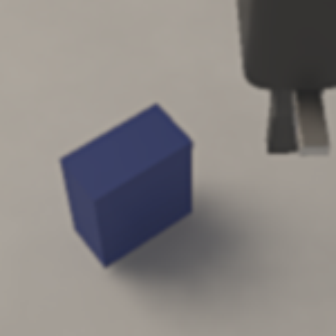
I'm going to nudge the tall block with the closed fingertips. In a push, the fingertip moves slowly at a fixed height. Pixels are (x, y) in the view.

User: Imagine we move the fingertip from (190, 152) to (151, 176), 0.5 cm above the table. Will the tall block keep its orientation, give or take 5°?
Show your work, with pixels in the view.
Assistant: In the view, it goes mostly left.
The center of mass is at (130, 187). Projected to the push's height, it's at (133, 216).
The push's line passes above the center of mass.
Pushing left, above the center of mass, turns it counterclockwise.
Answer: No
